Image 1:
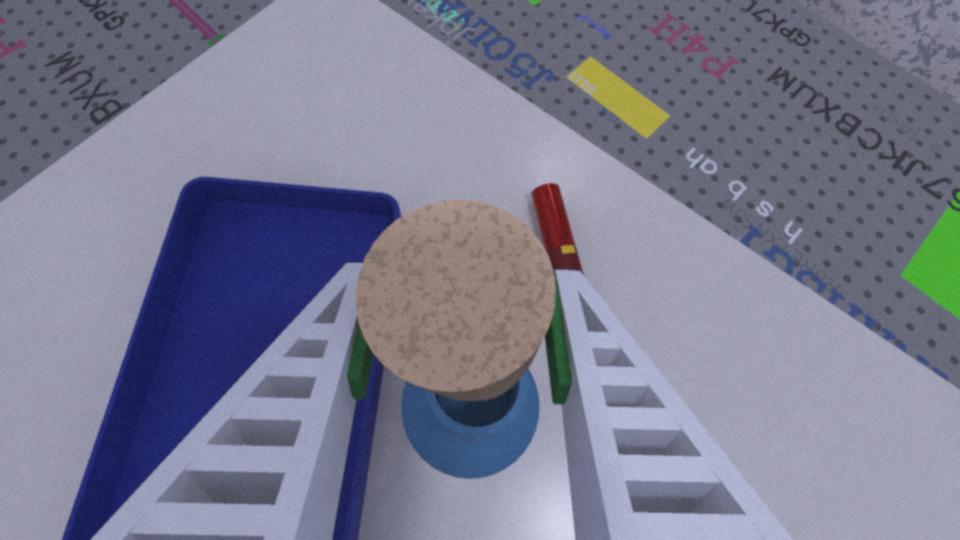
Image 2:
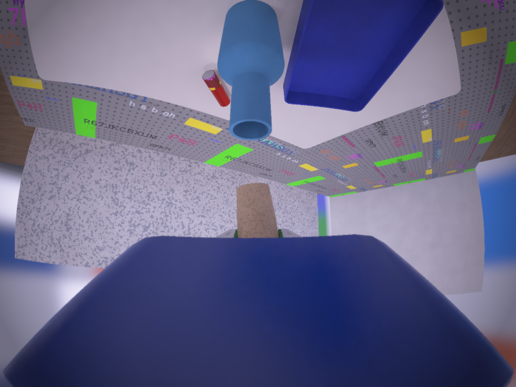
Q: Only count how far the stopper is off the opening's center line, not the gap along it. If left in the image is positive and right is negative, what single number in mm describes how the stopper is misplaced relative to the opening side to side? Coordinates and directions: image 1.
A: +1 mm
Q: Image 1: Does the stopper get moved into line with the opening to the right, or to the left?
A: right
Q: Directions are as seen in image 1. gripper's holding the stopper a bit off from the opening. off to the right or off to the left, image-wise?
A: to the left
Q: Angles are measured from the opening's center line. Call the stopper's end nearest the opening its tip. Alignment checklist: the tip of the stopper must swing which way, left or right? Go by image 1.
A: left
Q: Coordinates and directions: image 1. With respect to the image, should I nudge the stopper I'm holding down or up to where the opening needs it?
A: down
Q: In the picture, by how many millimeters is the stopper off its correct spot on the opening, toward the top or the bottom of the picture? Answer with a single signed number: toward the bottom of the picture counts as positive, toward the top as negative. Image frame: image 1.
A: -1 mm
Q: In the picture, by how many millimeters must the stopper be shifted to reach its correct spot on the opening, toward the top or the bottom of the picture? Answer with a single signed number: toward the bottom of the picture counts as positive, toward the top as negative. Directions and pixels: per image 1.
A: +1 mm
